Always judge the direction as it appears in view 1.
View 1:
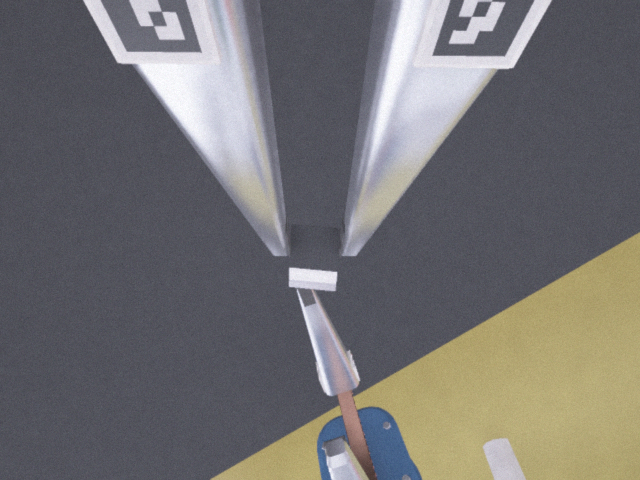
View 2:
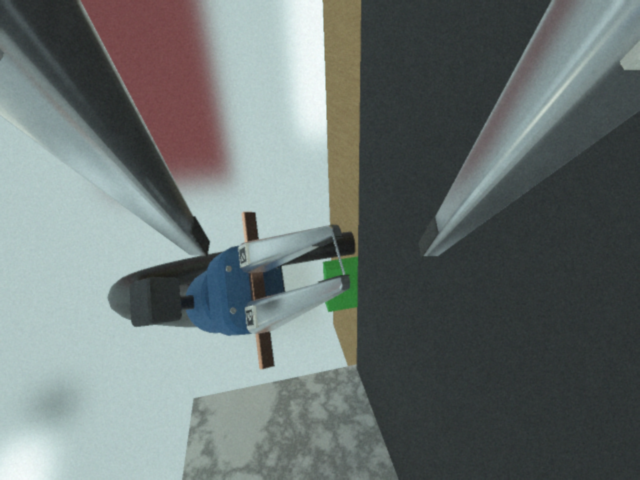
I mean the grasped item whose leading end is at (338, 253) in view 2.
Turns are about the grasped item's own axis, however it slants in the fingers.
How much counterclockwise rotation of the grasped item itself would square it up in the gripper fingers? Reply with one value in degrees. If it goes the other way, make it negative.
6

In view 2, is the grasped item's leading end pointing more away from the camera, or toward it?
Toward
